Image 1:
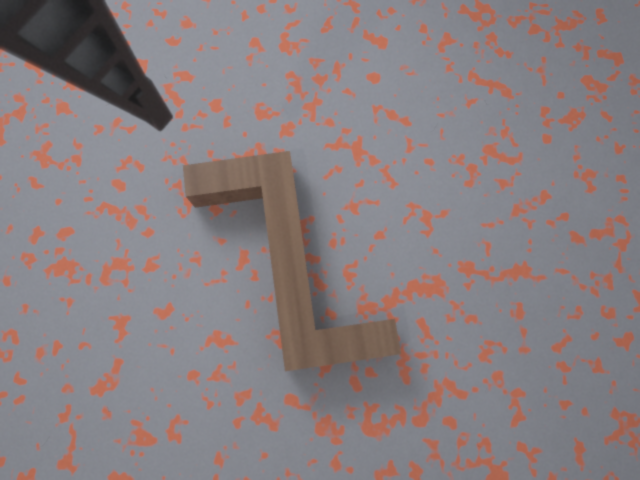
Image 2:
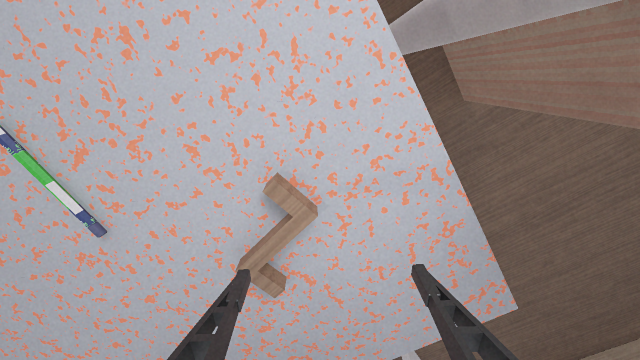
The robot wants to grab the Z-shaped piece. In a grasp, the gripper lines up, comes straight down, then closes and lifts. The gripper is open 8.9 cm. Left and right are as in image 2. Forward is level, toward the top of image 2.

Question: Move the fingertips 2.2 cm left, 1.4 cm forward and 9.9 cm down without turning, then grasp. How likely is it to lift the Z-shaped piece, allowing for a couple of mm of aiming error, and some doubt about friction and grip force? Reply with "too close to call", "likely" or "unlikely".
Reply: too close to call

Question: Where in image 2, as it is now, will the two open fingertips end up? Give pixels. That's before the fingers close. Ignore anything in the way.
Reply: [250, 182] and [350, 179]

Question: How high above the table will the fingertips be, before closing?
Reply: 0.4 cm

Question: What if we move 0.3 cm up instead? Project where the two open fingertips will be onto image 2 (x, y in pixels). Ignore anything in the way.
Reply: [249, 277] and [413, 273]

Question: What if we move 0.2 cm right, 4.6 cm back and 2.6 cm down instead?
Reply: [269, 299] and [393, 295]
